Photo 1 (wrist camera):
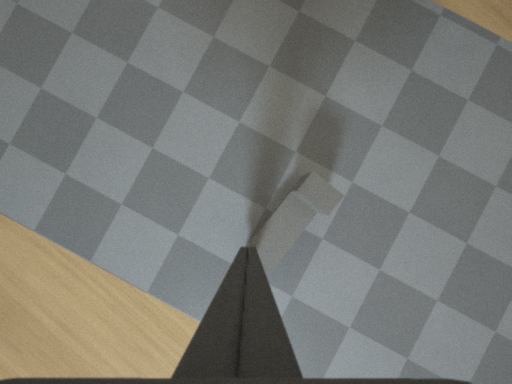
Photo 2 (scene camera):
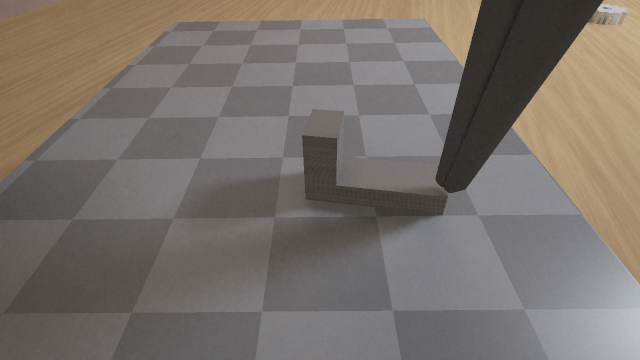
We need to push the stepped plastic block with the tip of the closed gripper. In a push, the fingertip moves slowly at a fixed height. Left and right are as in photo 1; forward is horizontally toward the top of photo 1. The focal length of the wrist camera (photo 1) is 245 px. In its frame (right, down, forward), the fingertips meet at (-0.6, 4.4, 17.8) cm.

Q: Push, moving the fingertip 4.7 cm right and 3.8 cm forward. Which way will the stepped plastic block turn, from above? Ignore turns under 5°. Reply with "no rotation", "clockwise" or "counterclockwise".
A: no rotation
